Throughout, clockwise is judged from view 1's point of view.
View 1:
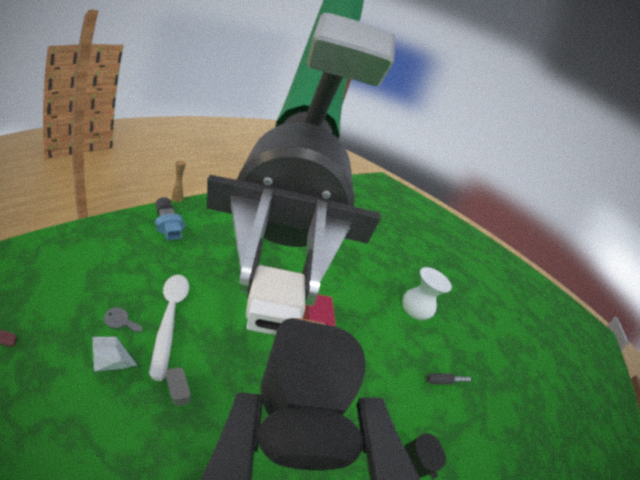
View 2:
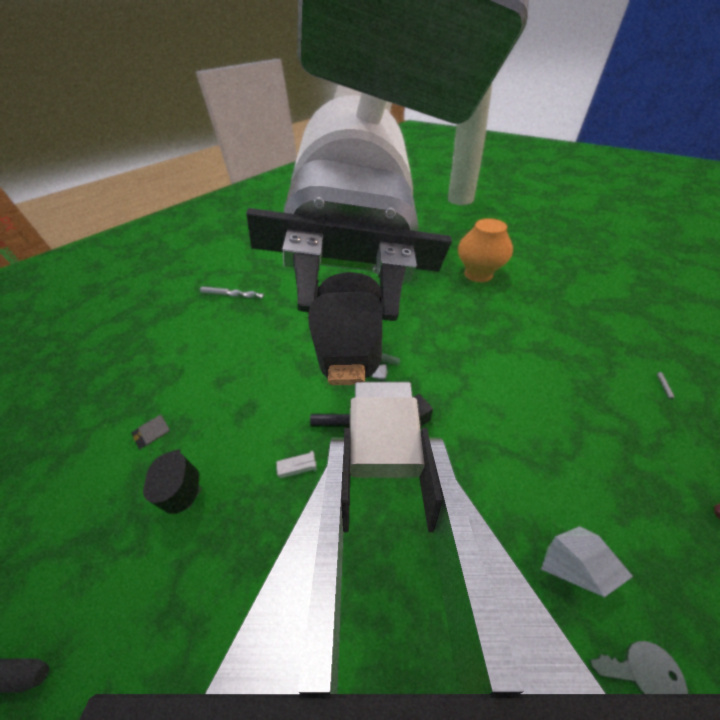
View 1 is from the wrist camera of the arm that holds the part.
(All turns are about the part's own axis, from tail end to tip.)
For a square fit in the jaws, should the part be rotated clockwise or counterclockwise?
counterclockwise

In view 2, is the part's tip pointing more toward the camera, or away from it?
toward

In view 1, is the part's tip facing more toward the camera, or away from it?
away
